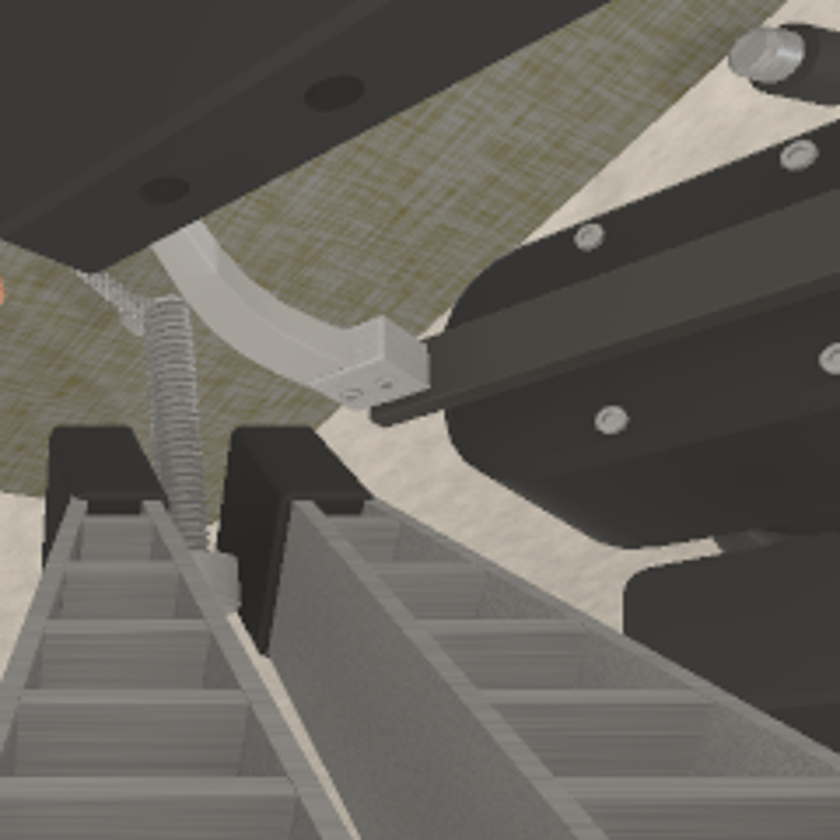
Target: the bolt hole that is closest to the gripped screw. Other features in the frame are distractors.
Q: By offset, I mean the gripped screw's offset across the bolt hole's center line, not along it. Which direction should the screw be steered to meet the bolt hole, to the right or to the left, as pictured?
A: It should be steered to the right.

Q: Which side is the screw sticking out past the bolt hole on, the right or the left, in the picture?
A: left
